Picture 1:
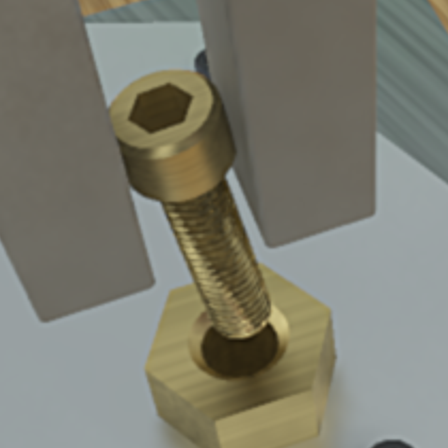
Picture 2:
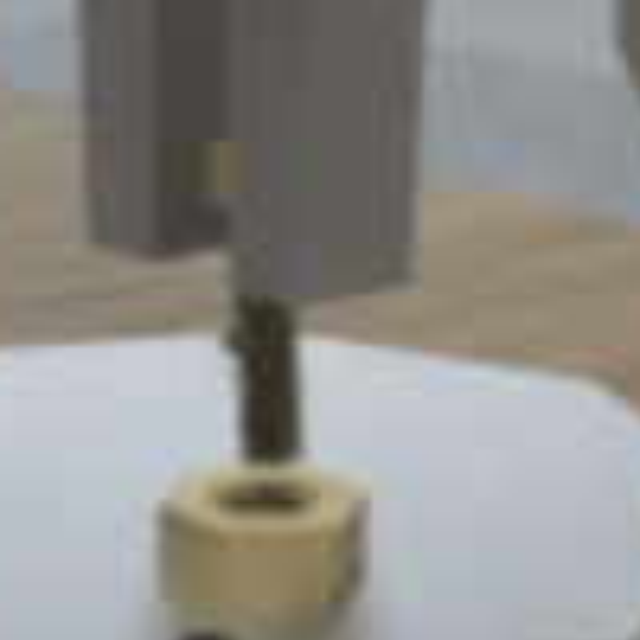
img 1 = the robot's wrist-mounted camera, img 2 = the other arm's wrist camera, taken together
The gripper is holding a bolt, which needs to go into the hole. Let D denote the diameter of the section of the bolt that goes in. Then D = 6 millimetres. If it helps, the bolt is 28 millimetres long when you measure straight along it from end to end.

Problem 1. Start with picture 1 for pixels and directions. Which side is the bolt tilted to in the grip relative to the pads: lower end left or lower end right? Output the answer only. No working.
right

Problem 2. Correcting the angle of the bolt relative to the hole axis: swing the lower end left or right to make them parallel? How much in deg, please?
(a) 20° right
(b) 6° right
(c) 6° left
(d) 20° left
c

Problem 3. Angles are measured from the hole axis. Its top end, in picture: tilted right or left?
left
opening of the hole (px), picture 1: [238, 338]
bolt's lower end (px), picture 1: [241, 312]
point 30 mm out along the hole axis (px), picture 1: [193, 116]
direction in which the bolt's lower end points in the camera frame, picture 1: [0.17, 0.63, 0.75]
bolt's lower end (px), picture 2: [272, 459]
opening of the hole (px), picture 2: [264, 497]
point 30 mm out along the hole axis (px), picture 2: [273, 153]
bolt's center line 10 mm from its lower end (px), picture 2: [266, 343]
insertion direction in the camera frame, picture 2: [-0.04, 0.98, 0.22]
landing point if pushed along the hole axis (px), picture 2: [271, 499]
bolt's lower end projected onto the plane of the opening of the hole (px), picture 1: [246, 335]
